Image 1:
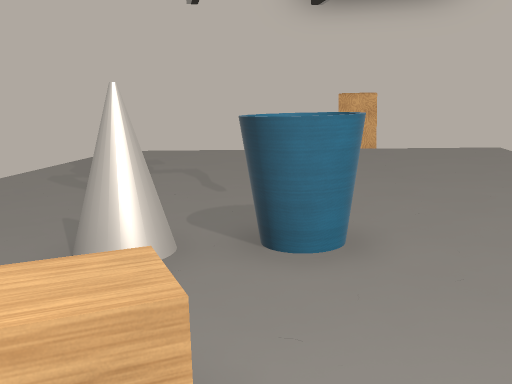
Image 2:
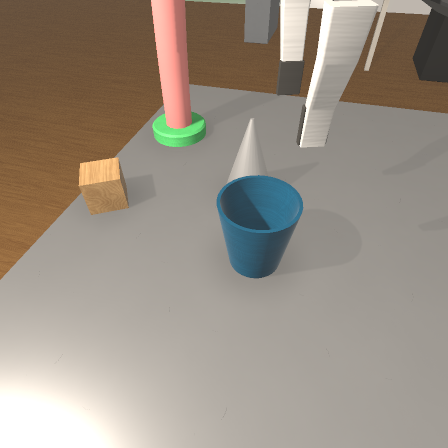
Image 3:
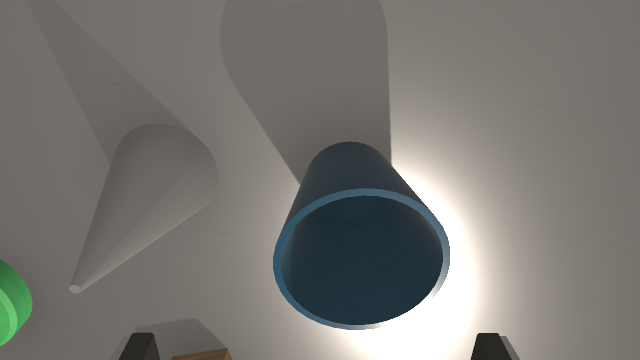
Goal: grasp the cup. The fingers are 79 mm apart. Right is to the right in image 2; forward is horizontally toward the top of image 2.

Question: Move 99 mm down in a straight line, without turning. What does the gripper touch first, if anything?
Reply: The cup
